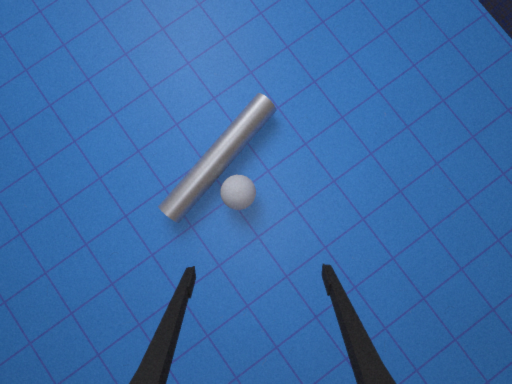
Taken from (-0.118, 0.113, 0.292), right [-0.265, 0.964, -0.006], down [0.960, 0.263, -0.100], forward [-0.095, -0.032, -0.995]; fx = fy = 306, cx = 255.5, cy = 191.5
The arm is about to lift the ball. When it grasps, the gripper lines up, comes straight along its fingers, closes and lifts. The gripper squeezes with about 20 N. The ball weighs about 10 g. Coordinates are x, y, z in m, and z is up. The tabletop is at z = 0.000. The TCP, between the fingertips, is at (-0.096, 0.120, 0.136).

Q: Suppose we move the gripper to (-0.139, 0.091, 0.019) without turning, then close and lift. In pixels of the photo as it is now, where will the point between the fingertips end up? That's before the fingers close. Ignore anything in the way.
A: (239, 193)

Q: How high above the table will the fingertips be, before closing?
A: 0.019 m

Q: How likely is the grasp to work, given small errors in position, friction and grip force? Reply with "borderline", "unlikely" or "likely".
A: likely

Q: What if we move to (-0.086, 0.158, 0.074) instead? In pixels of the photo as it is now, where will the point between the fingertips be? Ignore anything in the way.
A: (307, 285)

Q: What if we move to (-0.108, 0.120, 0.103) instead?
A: (263, 243)
